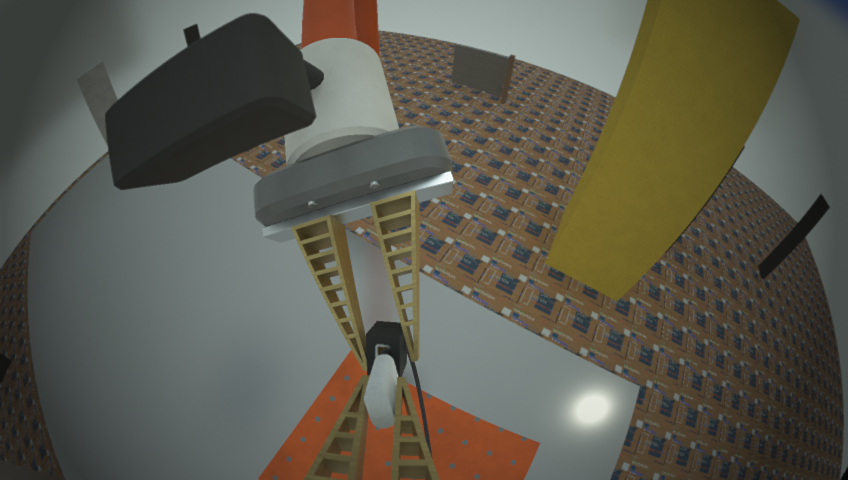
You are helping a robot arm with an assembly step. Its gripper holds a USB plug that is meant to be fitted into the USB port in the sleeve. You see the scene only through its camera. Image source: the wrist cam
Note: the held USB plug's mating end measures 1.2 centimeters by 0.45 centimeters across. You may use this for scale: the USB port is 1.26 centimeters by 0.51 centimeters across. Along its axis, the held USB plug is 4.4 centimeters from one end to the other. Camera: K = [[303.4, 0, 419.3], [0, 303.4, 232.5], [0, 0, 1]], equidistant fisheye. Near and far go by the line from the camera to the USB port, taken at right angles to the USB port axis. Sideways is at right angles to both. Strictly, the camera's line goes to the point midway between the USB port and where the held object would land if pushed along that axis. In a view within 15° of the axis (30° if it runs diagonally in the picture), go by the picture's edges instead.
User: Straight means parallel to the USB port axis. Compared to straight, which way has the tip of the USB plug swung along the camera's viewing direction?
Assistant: Away from the camera
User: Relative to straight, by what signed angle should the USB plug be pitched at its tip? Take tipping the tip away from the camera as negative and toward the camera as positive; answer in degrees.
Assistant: +3.2°
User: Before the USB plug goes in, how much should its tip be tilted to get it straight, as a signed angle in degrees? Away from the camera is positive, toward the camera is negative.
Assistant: -3.2°
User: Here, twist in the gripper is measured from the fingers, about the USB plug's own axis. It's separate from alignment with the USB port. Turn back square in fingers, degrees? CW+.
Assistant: +13.6°
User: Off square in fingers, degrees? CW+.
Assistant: -13.6°
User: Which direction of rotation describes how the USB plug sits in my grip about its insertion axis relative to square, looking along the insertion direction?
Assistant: Counterclockwise
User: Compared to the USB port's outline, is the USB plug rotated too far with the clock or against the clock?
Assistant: against
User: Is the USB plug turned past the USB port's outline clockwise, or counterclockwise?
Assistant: counterclockwise
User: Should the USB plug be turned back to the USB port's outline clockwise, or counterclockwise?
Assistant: clockwise
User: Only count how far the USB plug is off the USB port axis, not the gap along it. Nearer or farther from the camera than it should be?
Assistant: nearer
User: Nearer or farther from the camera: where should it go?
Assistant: farther
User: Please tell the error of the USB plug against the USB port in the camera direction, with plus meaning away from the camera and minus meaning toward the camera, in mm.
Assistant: -1.5 mm
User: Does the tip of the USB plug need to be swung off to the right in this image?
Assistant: Yes.
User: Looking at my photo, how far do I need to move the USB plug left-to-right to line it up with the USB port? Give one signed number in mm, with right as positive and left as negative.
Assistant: -2.9 mm
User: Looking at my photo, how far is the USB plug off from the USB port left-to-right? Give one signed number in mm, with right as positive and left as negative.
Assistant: +2.9 mm
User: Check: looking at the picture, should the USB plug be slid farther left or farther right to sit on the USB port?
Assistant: Farther left
